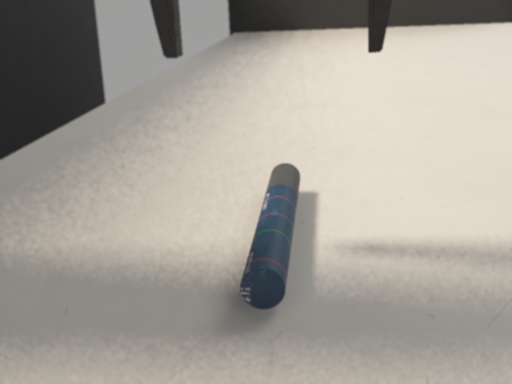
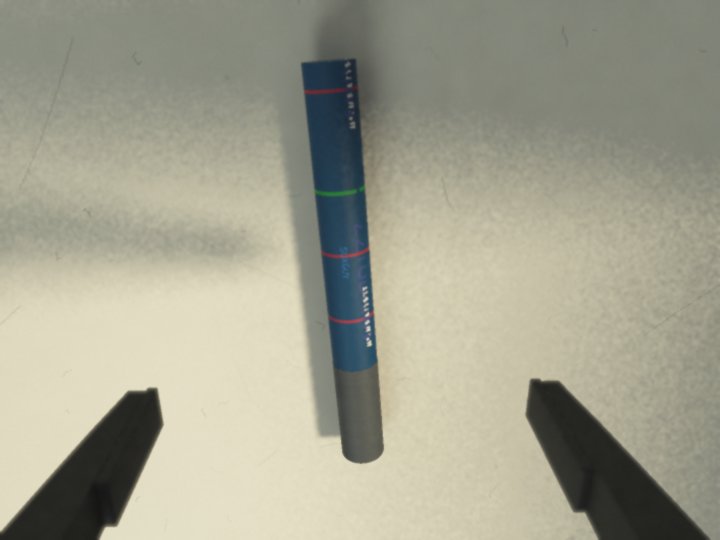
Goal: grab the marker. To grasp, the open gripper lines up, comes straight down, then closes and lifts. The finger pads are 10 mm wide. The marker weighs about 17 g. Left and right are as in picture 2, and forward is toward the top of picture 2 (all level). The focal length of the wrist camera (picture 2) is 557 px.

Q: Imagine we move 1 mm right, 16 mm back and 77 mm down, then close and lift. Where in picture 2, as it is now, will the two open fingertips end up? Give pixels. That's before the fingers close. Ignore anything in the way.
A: (236, 309) and (456, 305)

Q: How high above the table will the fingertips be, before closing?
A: 4 mm

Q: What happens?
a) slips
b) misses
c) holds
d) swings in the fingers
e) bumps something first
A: c
